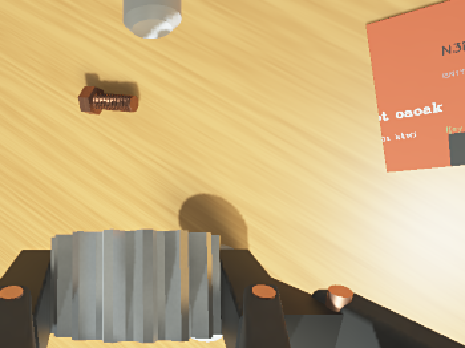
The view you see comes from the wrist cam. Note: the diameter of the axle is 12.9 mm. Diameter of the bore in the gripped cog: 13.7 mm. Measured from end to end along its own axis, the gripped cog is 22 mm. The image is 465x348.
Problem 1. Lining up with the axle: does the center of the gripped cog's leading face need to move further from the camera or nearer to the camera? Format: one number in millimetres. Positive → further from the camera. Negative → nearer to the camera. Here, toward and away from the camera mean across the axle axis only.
-10.3

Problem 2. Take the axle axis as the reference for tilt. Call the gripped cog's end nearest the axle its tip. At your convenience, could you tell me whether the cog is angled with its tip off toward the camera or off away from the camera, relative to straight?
Away

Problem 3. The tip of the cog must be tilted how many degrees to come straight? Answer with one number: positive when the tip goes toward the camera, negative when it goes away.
+4°

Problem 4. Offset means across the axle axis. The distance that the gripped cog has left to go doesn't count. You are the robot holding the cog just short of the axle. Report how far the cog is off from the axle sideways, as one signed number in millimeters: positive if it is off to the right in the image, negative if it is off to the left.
-4.1 mm
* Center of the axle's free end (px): (151, 29)
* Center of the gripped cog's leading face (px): (135, 238)
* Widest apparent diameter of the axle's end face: 40 px
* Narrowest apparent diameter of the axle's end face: 20 px
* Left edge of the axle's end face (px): (131, 29)
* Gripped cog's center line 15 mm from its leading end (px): (135, 301)
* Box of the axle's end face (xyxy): [131, 19, 172, 38]
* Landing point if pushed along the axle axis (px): (134, 50)
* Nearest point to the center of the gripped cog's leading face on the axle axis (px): (153, 236)
